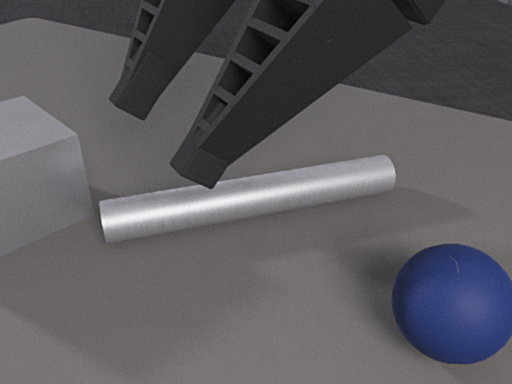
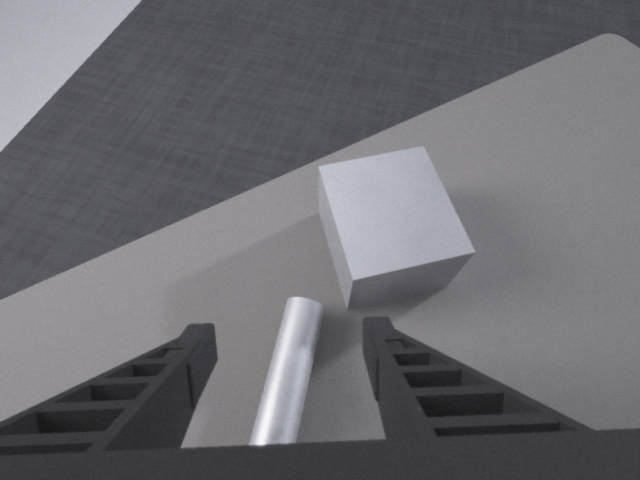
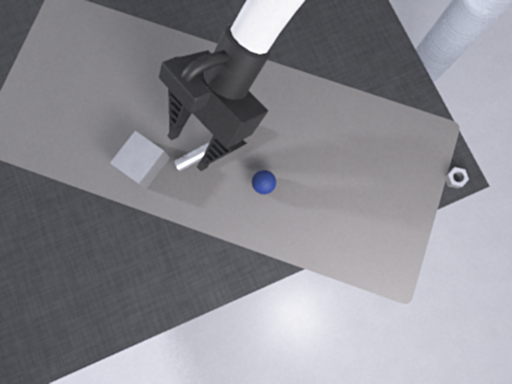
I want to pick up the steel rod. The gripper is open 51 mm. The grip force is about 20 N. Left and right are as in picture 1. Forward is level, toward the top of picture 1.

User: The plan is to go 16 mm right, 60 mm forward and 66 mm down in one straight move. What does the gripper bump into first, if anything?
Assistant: The steel rod
